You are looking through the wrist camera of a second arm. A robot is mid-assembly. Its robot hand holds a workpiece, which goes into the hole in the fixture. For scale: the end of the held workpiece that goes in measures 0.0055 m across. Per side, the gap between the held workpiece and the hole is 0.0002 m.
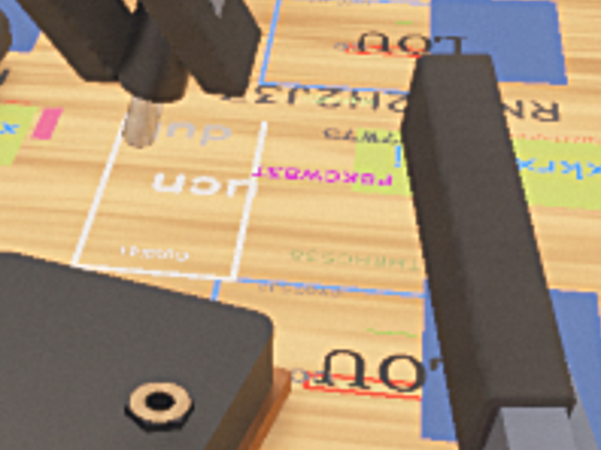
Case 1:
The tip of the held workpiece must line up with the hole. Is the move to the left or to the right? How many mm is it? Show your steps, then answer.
Leading end at (136,141), hole at (159,401)
Gap along the axis ≈ 53.8 mm
Pushed straight in, it lands at (142,395)
Its miss has a component of 17.1 px to the left
Scale that way ≈ 5.48 px/mm
Offset = 17.1 / 5.48 = 3.1 mm
Answer: Right, 3.1 mm

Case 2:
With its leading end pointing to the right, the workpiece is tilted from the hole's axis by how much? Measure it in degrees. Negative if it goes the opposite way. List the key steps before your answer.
Leading end at (136,141)
10 mm back along its center line: (150,90)
If it were straight, that would be at (135,88)
The difference has a component of 15.0 px to the right
At about 6.21 px/mm, that's 15.0 / 6.21 = 2.4 mm
Its rear end leans asin(2.4 / 10) = 14° that way, so its leading end points to the left
Answer: -14

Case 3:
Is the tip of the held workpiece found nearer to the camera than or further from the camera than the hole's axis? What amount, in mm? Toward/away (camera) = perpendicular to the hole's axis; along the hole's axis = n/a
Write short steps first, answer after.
Leading end at (136,141), hole at (159,401)
Gap along the axis ≈ 53.8 mm
Pushed straight in, it lands at (142,395)
Its miss has a component of 5.9 px further from the camera
Scale that way ≈ 3.57 px/mm
Offset = 5.9 / 3.57 = 1.7 mm
Answer: Further, 1.7 mm

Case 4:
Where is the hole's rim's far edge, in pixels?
(159,391)

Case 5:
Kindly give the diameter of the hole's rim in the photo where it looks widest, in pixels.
32 px

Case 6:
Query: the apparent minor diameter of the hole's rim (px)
21 px

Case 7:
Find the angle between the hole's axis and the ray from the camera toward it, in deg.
50°

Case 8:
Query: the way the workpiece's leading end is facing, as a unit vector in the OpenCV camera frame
[-0.21, 0.82, 0.53]
